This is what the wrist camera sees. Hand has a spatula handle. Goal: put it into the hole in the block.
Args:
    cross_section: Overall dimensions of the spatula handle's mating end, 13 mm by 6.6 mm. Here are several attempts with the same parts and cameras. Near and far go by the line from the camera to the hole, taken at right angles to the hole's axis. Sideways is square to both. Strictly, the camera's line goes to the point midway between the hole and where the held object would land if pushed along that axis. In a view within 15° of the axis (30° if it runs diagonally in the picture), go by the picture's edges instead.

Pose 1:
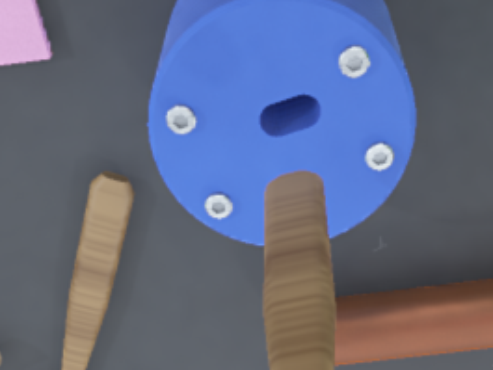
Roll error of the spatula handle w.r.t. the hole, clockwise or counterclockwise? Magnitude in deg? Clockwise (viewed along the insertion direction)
5° clockwise
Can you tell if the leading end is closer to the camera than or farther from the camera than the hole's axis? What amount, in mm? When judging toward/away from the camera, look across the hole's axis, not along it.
7.1 mm farther
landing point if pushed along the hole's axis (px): [292, 145]
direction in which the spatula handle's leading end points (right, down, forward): [-0.01, -0.69, 0.72]
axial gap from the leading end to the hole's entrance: 16.3 mm

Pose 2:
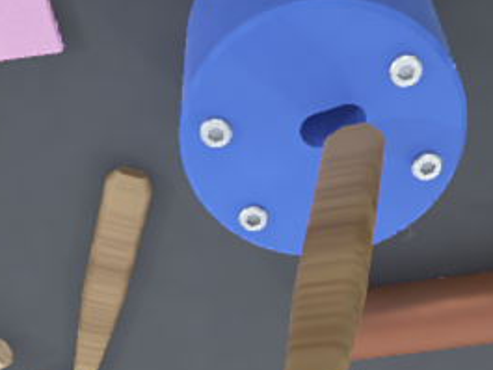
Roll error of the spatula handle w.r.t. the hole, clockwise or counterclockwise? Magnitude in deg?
0°
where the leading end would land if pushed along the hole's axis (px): [354, 122]
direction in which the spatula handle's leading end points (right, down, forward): [0.16, -0.79, 0.59]
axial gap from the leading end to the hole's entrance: 4.0 mm

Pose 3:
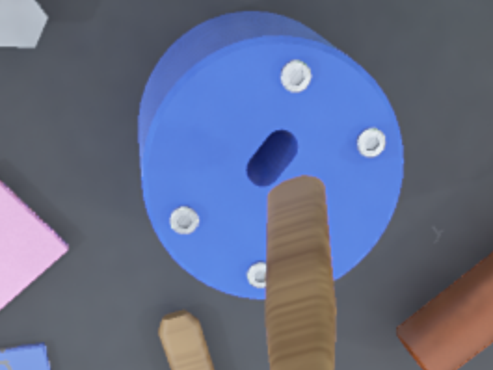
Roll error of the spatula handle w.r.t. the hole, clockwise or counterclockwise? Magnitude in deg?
30° clockwise
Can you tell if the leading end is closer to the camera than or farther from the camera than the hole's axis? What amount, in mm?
4.2 mm farther
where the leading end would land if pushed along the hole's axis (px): [286, 170]
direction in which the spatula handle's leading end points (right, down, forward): [0.00, -0.68, 0.74]
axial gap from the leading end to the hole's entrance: 11.6 mm

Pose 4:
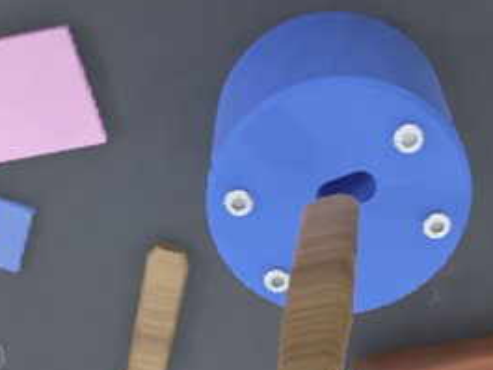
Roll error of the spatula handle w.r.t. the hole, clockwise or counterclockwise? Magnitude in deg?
6° clockwise
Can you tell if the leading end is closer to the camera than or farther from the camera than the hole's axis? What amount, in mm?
1.3 mm closer
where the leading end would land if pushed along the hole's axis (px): [330, 189]
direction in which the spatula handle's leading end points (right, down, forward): [0.11, -0.63, 0.77]
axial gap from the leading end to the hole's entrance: 6.8 mm

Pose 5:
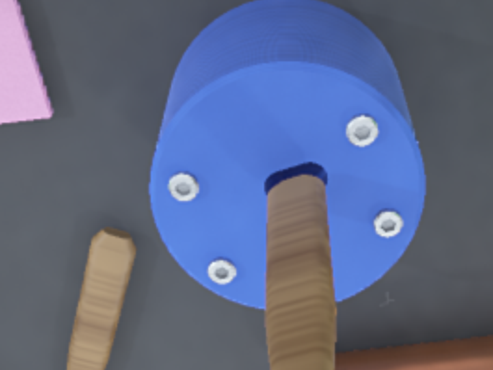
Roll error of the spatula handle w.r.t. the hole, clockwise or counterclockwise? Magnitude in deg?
0°
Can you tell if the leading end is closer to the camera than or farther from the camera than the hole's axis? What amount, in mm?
0.0 mm
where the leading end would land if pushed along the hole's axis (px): [295, 183]
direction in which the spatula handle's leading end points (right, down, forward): [0.00, -0.68, 0.74]
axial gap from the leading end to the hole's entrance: 1.1 mm

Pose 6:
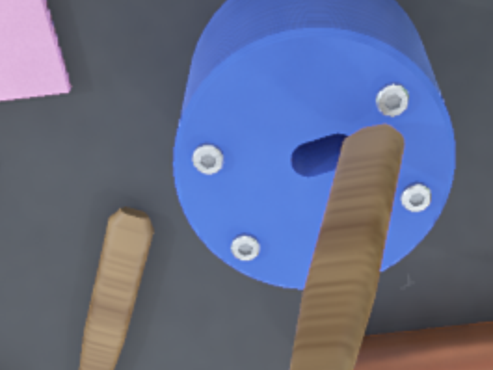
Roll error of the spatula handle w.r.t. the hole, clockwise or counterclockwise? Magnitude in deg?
0°
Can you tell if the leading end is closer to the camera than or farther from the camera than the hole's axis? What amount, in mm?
4.5 mm closer
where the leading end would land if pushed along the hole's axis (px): [374, 125]
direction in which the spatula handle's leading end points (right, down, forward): [0.21, -0.78, 0.59]
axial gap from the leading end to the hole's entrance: 3.8 mm

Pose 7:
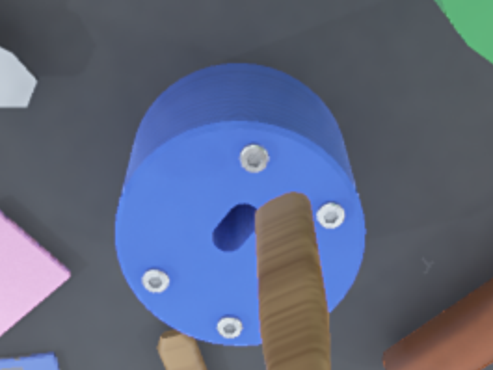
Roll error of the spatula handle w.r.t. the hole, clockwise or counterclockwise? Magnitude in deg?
27° clockwise
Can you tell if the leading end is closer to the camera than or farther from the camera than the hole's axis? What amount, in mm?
11.5 mm closer
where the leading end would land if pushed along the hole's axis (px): [279, 181]
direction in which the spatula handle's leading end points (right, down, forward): [-0.04, -0.63, 0.77]
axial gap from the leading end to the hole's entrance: 11.6 mm

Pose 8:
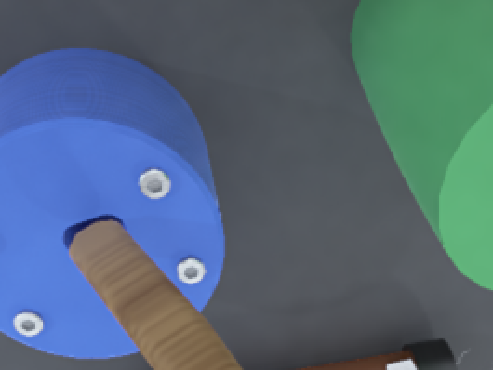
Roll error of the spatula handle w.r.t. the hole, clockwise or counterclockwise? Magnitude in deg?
3° counterclockwise
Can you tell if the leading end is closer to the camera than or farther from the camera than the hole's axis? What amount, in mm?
2.0 mm closer
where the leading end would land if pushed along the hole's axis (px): [90, 226]
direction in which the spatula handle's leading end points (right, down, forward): [-0.49, -0.55, 0.67]
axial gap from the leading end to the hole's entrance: 3.5 mm
